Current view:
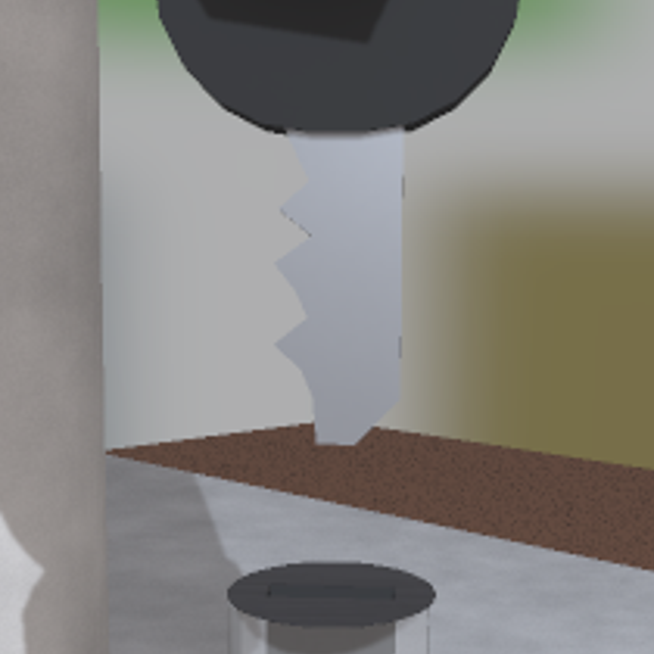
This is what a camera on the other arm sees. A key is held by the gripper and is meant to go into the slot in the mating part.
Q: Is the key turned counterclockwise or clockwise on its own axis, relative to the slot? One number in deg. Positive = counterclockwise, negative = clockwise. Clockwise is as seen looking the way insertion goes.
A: 0.5
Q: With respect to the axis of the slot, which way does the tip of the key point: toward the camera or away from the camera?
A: toward
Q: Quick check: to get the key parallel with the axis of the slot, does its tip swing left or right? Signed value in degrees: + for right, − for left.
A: 0.0
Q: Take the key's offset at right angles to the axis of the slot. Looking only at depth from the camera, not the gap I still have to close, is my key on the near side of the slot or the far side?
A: It's on the near side.
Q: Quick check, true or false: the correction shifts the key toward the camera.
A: False
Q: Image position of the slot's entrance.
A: [331, 592]
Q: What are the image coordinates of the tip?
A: [336, 443]
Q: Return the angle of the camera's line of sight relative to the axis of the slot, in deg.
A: 71.7 deg
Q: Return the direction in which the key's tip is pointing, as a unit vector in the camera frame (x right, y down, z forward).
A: [-0.01, 0.99, 0.12]
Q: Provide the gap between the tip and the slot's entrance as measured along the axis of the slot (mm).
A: 10.7 mm
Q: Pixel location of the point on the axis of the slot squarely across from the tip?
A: [332, 439]
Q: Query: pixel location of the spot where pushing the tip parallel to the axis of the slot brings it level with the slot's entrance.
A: [335, 598]
